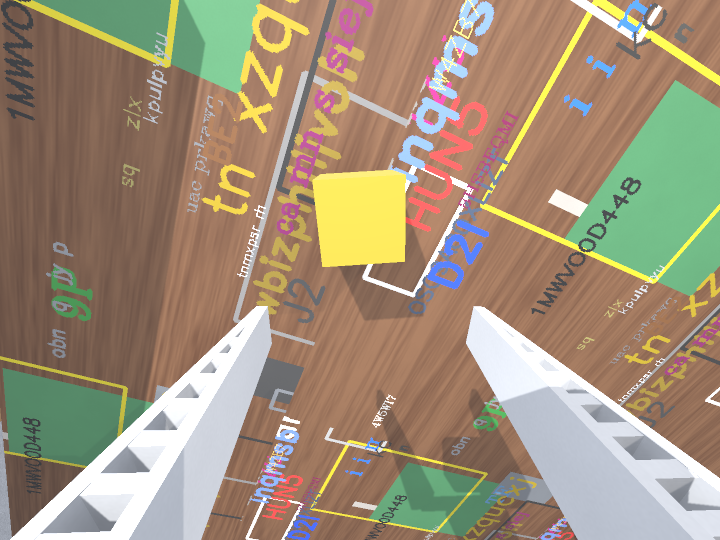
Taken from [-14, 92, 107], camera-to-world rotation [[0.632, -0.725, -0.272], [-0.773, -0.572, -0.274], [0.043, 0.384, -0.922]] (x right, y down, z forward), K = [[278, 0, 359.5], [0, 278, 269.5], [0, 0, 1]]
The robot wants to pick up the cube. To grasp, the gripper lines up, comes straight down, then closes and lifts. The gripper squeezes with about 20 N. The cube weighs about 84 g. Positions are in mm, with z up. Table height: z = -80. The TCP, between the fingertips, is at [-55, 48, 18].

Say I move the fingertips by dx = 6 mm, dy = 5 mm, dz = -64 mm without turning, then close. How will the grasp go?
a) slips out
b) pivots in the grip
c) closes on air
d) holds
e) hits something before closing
d

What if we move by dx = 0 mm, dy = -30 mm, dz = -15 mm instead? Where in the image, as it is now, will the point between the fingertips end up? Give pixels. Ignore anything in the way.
[417, 341]

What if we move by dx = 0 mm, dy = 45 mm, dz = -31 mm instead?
[287, 231]
